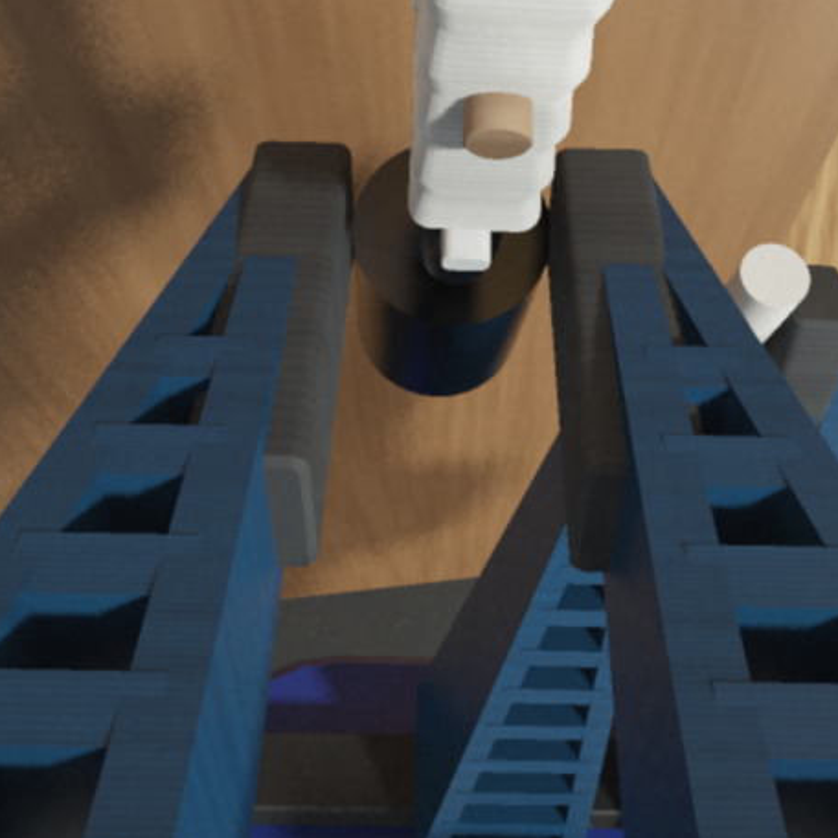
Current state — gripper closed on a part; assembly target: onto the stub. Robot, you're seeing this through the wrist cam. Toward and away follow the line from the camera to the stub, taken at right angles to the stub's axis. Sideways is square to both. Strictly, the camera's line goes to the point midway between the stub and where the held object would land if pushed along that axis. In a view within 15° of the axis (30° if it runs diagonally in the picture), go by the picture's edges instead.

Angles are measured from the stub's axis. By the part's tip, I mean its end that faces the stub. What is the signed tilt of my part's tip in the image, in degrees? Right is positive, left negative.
-2°
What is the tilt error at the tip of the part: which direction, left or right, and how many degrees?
Left, 2°
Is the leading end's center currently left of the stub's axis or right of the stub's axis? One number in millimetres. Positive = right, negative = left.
-27.6
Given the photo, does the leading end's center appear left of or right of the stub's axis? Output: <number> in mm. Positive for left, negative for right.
27.6
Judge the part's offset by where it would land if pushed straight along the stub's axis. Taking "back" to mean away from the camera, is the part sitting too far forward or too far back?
too far forward
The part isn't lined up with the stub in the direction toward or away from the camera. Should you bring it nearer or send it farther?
Farther
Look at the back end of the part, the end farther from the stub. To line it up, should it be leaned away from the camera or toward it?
Away
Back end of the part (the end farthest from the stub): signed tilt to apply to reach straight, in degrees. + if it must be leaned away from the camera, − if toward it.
4°
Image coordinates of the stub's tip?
(775, 275)
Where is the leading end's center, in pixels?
(438, 319)
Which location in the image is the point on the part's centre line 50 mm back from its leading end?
(484, 36)
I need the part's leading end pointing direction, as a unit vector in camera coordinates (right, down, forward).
[-0.07, 0.31, 0.95]
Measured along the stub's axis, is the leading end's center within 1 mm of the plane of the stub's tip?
Yes
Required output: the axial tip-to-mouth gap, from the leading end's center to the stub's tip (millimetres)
0.6 mm
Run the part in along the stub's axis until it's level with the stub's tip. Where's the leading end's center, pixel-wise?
(437, 322)
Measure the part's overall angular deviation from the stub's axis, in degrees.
4°
